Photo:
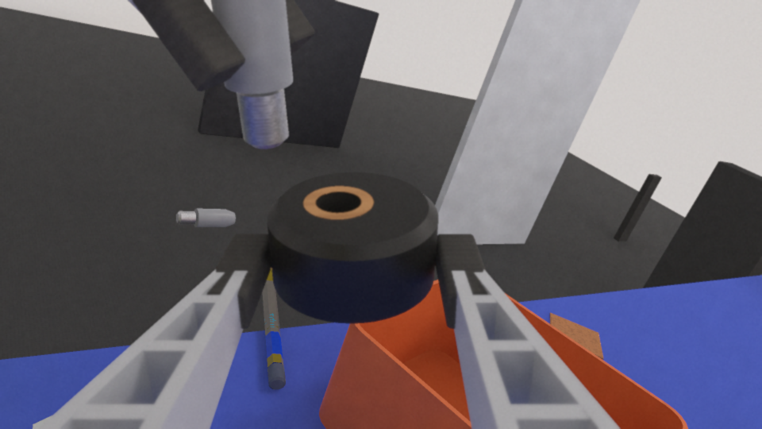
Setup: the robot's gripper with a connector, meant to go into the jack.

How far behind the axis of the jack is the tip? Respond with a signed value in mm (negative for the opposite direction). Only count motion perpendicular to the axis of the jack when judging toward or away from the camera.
11.4

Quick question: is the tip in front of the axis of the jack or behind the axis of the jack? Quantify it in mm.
11.4 mm behind

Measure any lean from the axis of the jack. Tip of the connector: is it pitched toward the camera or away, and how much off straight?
Away, 3°

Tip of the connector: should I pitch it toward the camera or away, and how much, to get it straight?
Toward, 3°

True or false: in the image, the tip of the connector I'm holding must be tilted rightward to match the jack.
False

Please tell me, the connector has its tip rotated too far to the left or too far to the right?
Too far to the right.

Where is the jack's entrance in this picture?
(338, 202)

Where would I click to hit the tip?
(267, 142)

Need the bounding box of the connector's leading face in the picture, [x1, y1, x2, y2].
[251, 135, 282, 148]

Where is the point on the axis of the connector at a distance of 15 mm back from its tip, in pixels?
(258, 77)

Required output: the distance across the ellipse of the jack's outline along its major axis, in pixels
46

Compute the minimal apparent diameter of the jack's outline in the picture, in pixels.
22

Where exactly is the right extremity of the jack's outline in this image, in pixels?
(361, 200)

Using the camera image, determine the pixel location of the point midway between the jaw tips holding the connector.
(262, 60)

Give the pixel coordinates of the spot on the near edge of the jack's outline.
(340, 213)

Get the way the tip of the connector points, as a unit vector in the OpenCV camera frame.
[0.01, 0.84, 0.54]

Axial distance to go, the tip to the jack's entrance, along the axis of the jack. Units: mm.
10.3 mm

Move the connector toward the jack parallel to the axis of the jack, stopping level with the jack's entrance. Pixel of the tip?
(270, 183)

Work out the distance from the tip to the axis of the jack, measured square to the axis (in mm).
18.9
